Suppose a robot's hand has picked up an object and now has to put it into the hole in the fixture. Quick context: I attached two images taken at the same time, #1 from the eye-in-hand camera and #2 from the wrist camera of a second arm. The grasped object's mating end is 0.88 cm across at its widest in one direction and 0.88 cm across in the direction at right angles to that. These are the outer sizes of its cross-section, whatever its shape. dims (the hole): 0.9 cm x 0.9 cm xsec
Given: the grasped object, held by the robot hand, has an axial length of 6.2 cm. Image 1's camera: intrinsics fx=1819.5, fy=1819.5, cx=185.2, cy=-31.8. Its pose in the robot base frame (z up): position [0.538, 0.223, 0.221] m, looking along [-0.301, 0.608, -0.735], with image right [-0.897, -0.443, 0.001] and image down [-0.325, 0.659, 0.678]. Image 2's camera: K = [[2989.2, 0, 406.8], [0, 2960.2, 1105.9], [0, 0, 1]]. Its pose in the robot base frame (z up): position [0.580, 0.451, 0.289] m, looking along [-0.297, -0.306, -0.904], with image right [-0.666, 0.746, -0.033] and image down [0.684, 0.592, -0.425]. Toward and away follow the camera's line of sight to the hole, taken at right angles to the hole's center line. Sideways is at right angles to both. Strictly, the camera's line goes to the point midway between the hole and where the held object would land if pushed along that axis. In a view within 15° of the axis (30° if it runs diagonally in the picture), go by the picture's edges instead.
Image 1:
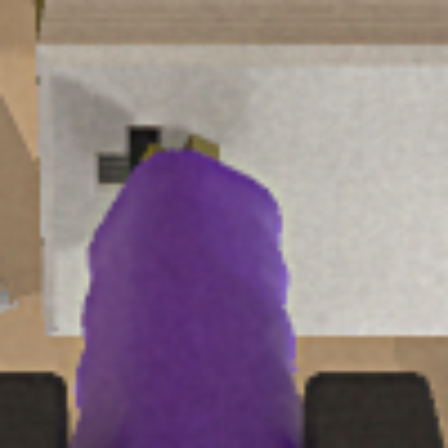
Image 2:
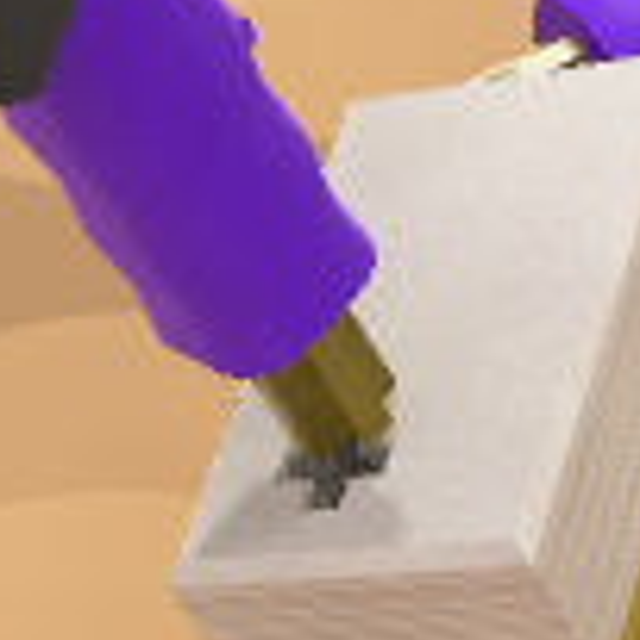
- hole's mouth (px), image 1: (144, 171)
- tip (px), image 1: (183, 172)
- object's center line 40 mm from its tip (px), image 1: (185, 393)
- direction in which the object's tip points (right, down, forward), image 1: [0.00, -0.33, 0.95]
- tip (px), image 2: (348, 418)
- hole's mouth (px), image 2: (335, 459)
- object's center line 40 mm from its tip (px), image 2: (91, 26)
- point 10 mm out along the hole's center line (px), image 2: (276, 373)
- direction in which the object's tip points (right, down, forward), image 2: [0.42, 0.48, 0.77]
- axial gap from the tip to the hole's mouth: 0.2 mm
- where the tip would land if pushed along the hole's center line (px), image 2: (349, 419)
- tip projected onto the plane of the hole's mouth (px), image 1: (183, 171)
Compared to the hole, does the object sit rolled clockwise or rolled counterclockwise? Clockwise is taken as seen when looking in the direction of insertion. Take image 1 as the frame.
clockwise
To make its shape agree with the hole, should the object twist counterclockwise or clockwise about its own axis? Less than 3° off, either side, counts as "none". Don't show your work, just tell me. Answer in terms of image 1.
counterclockwise
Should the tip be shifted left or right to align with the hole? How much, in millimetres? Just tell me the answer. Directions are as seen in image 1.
left, 3.9 mm
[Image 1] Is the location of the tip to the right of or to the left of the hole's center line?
right
